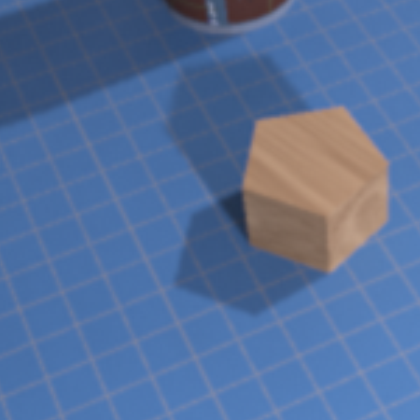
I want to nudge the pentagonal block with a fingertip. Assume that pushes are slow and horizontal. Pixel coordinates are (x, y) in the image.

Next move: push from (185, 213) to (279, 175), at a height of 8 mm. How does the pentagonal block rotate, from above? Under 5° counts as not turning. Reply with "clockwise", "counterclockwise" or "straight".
clockwise

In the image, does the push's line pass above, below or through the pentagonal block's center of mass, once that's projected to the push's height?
Above it

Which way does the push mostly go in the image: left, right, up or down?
right
